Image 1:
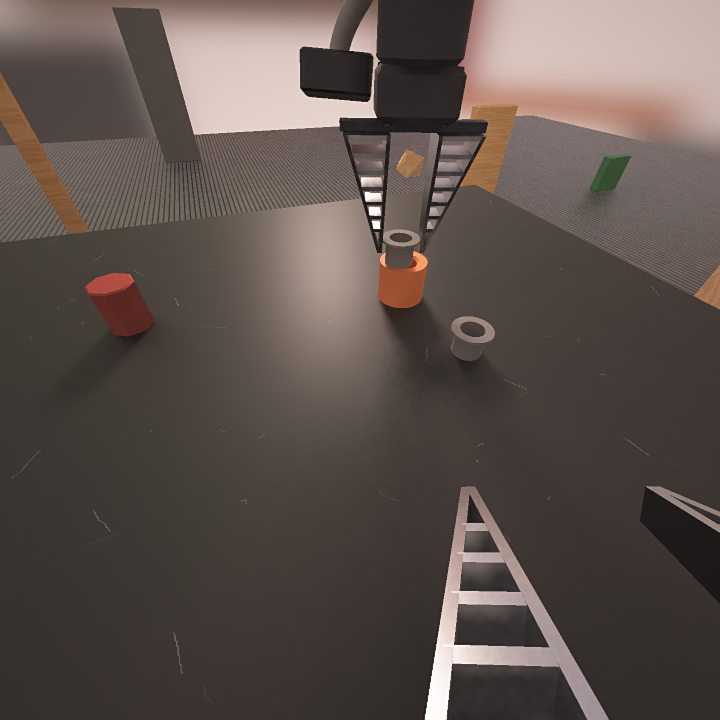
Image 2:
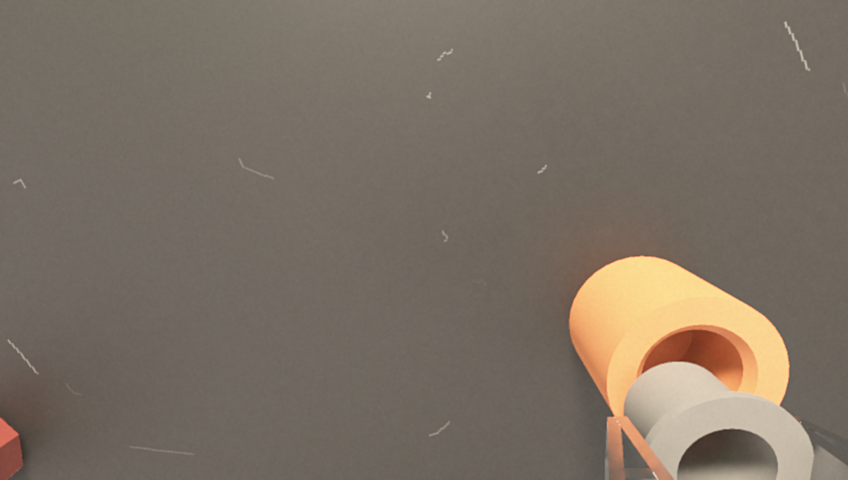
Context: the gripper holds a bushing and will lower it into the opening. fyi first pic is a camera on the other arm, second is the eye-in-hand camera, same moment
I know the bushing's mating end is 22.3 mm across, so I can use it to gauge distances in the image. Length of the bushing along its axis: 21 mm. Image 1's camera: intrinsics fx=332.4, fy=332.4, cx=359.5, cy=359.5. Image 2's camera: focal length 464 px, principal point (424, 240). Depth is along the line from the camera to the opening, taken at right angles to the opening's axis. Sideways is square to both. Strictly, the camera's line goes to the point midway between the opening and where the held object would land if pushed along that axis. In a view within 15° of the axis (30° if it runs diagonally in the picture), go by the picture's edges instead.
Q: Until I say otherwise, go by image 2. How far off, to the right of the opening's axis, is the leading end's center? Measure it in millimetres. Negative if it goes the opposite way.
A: -7.8

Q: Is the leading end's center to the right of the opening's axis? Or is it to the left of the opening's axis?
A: left

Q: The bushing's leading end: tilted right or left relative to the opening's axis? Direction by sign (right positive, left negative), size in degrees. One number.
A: 0

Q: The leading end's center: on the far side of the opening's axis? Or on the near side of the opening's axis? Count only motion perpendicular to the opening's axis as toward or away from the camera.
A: far side

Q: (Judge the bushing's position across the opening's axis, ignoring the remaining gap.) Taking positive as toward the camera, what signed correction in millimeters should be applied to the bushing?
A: +0.9 mm

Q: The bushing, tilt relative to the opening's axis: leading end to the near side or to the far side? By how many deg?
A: 0 degrees
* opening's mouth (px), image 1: (403, 260)
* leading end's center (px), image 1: (398, 262)
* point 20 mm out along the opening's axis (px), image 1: (406, 237)
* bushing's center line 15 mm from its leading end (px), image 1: (400, 244)
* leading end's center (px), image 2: (673, 407)
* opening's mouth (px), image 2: (696, 379)
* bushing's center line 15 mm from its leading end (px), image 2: (710, 451)
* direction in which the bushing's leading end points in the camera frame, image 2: [0.06, -0.22, 0.97]
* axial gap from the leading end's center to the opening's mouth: 1.7 mm
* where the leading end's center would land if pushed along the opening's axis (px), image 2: (670, 402)
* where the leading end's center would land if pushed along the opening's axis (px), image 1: (398, 263)
